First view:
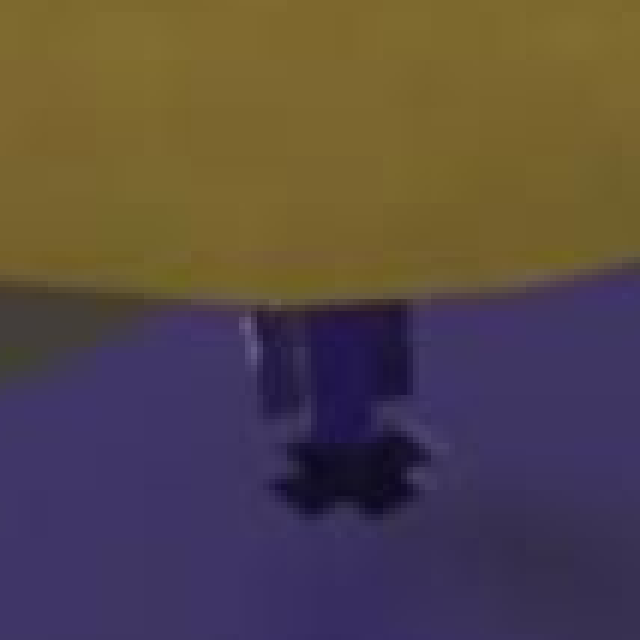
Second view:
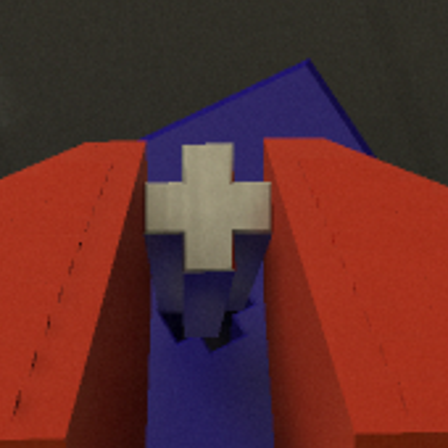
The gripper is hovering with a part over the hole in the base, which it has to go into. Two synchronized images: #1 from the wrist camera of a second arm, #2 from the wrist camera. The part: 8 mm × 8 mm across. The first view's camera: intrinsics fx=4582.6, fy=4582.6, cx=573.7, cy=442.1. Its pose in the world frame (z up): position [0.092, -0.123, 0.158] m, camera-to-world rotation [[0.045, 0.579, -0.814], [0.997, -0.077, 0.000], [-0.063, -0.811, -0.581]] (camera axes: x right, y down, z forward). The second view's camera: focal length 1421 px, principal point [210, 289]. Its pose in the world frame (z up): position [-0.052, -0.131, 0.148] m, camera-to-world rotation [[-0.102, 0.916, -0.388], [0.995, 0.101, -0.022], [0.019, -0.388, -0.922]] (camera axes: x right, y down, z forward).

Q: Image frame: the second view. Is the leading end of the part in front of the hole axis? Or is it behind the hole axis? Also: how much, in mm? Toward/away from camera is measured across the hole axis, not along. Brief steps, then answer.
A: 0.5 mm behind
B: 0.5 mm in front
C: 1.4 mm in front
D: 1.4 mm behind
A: The second view: leading end at [200, 295], hole at [206, 307]
The first view: leading end at [334, 386], hole at [355, 467]
Let g be the gap along the axis, d the offset away from the second view's camera, and s the offset to the right in the second view
s ≈ -0.7 mm
In the second view it looks 1.1 mm out along the axis: 0.38 g + 0.93 d + 0.01 s = 1.1
In the first view it looks 4.3 mm out along the axis: 0.81 g + 0.58 d + 0.01 s = 4.3
Solving: g = 6.3 mm, d = -1.4 mm
Final answer: C
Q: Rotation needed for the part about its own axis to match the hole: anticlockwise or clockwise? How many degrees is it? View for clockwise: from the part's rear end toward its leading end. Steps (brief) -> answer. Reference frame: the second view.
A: Across its leading end, its midline runs from [158, 295] to [242, 294]
Matched to the hole, that would run from [163, 315] to [237, 275]
So it's rolled about 28° clockwise
Final answer: anticlockwise, 28°
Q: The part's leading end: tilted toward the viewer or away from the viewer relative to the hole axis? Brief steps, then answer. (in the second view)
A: If it were straight, the part would be seen about 23° from end-on
It's seen about 7° from end-on
Its rear end leans 23 - 7 = 16° toward the viewer, so its leading end points away from the viewer
Final answer: away
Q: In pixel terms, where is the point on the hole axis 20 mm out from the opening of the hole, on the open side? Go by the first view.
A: [319, 146]
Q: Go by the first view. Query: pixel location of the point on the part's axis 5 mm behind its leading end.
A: [328, 324]
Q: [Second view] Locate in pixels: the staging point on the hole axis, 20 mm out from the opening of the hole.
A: [210, 219]
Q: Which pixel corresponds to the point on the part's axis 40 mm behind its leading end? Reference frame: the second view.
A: [206, 227]
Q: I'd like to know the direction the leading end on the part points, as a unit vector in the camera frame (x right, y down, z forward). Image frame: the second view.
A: [-0.02, 0.12, 0.99]
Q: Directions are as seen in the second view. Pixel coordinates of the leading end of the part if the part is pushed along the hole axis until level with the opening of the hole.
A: [199, 319]
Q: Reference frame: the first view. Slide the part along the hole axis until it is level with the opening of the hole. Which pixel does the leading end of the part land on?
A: [345, 483]
